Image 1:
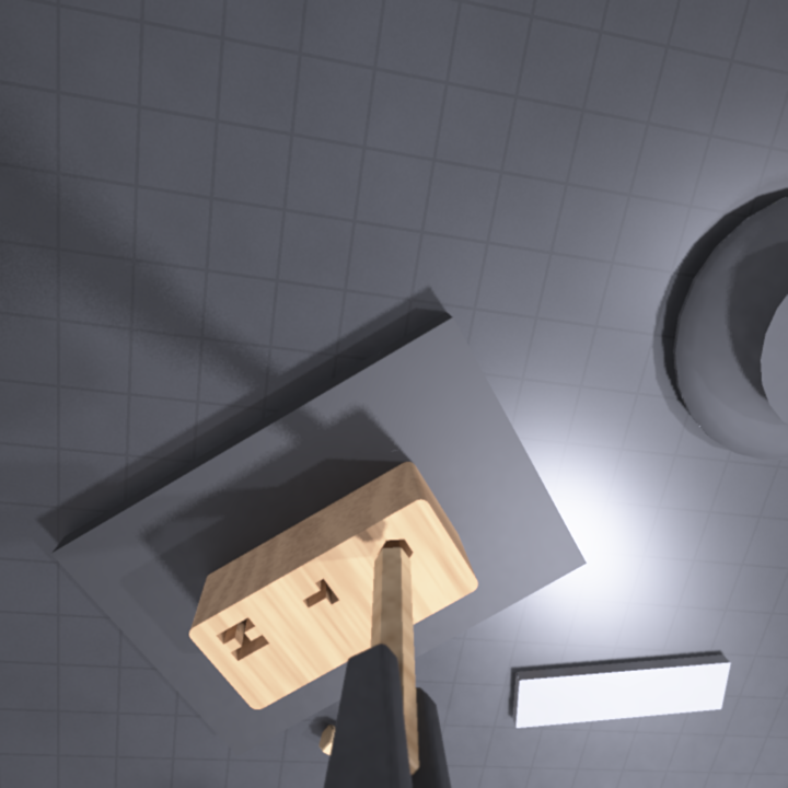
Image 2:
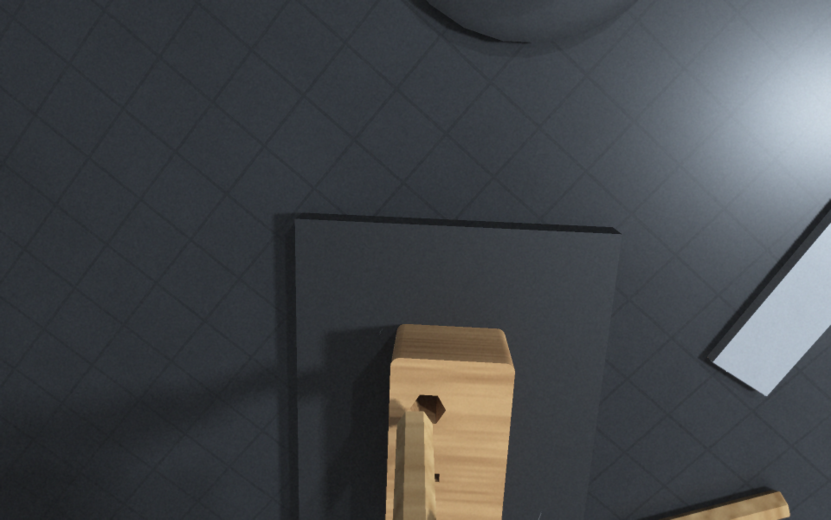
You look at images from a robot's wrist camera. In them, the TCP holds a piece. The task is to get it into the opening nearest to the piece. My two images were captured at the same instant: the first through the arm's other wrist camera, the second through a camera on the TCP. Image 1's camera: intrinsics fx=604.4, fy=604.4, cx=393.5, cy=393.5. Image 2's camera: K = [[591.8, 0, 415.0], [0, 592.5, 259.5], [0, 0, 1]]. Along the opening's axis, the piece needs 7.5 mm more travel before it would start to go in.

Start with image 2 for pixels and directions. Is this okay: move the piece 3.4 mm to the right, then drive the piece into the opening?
Not yet. Swing the piece's rear end 3° to the left and 9° toward the viewer, pivoting on its tip. Twist it 2° clockwise, as seen from its rear end. Then make that move, and guide it straight in.
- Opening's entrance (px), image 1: x=395, y=553
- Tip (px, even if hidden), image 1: x=392, y=559
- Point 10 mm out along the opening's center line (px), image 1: x=399, y=574
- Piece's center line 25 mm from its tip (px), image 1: x=392, y=633
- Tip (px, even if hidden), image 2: x=414, y=422
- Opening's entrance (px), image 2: x=428, y=409
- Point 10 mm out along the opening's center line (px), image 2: x=427, y=428
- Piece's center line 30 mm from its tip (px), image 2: x=414, y=513
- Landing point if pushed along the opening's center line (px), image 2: x=415, y=408
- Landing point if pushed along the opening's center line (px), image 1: x=389, y=544

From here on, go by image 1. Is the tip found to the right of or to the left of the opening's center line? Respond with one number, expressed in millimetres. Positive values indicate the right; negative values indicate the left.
-1.1

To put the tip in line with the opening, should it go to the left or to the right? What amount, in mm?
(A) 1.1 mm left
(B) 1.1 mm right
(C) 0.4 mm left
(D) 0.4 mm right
B

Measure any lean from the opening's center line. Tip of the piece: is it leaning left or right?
Right.
